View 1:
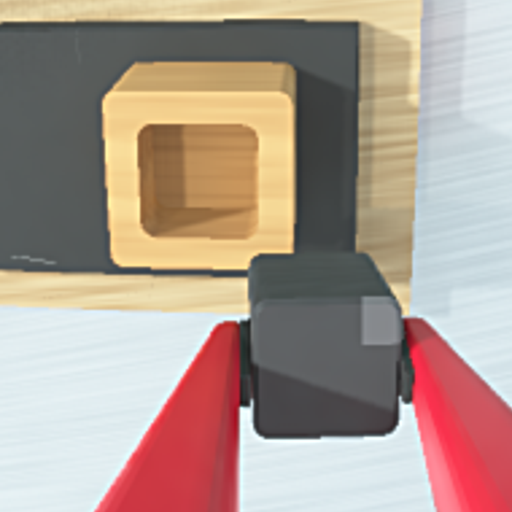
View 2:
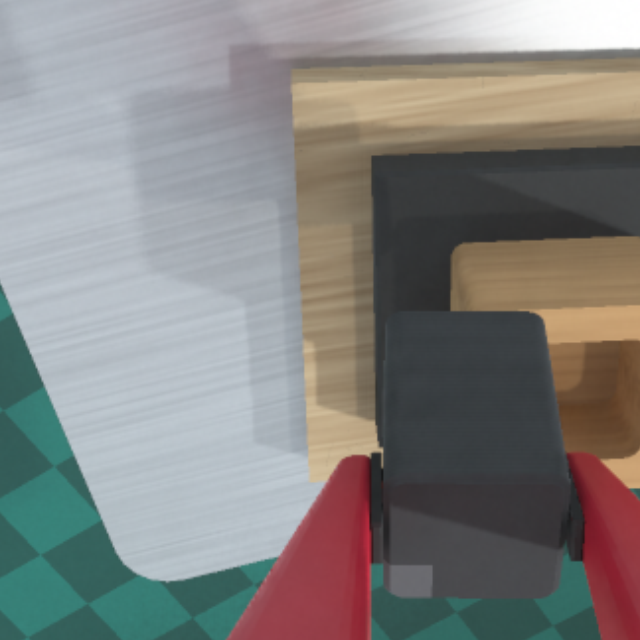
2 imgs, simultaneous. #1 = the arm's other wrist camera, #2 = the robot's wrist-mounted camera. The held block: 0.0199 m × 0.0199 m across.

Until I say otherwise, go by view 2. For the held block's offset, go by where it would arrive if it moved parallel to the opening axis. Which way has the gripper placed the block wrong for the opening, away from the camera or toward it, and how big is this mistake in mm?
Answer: Toward the camera, 21.6 mm.
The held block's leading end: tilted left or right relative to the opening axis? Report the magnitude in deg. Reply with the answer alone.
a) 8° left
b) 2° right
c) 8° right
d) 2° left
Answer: c
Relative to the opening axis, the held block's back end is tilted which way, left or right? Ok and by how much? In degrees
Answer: left, 8°
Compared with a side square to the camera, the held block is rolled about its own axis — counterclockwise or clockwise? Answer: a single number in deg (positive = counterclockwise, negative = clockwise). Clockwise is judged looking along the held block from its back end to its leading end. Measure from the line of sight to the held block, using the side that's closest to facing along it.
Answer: -5
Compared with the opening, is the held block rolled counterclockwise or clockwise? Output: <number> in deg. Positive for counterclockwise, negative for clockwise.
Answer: 0
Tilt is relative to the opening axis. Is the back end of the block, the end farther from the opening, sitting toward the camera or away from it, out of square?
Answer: Away from it
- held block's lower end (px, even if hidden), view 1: (310, 312)
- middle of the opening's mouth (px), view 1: (198, 182)
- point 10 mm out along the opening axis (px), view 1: (191, 202)
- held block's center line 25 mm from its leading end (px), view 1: (324, 361)
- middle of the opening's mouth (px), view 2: (577, 403)
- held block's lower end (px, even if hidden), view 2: (462, 368)
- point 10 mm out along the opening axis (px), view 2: (593, 441)
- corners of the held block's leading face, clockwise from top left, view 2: (391, 311), (538, 312), (529, 420), (391, 420)
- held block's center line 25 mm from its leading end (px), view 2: (472, 514)
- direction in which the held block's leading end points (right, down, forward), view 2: [0.01, -0.57, 0.82]
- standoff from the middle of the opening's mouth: 0.0158 m
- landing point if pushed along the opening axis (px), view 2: (447, 311)
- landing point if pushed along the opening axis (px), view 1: (311, 272)
